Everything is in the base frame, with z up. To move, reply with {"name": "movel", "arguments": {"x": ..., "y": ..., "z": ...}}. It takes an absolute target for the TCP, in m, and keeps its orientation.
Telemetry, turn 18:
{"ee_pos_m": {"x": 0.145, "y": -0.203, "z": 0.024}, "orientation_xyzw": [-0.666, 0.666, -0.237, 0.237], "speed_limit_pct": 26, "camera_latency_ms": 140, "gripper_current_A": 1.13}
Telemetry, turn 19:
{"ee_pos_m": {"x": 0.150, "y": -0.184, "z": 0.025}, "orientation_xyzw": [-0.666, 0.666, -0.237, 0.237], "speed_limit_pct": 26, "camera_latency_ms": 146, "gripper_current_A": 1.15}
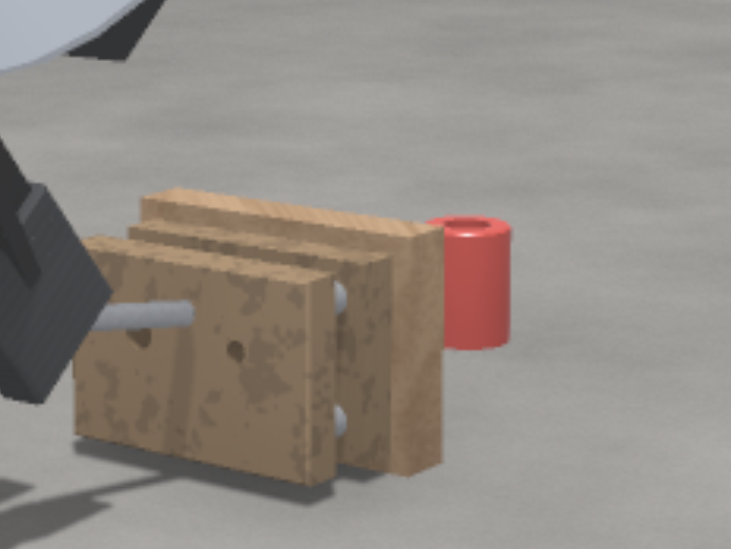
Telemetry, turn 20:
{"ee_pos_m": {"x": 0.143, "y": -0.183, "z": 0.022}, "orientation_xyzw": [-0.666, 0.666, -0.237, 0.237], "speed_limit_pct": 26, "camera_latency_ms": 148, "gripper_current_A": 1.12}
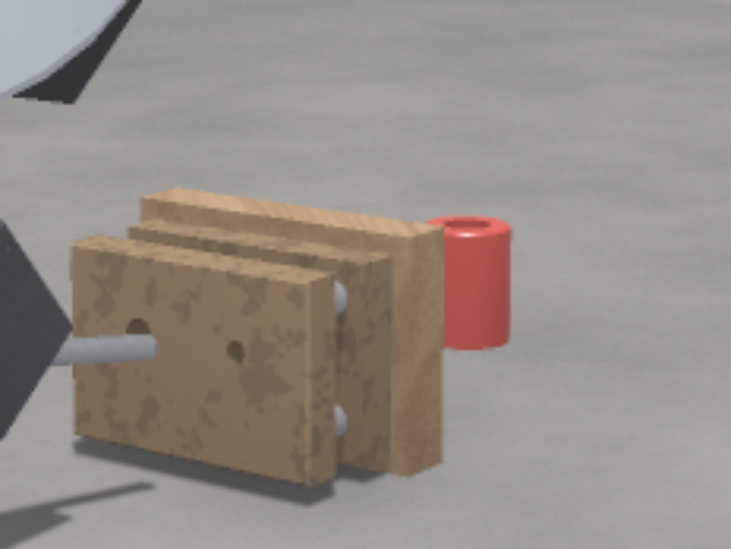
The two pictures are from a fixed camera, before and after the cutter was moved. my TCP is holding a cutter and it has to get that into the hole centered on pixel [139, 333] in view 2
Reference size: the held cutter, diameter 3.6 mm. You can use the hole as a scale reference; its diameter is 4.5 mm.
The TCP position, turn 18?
{"x": 0.145, "y": -0.203, "z": 0.024}
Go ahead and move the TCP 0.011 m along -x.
{"name": "movel", "arguments": {"x": 0.132, "y": -0.183, "z": 0.022}}
